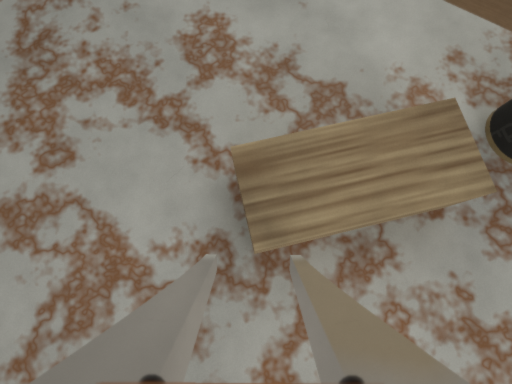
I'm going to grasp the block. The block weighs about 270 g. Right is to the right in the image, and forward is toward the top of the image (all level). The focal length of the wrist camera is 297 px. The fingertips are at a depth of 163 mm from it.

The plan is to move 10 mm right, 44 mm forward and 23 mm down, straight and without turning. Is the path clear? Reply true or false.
false

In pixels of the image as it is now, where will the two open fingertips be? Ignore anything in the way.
(238, 193) and (299, 194)

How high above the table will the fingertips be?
27 mm

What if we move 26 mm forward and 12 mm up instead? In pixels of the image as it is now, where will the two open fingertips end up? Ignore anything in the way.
(215, 211) and (291, 212)
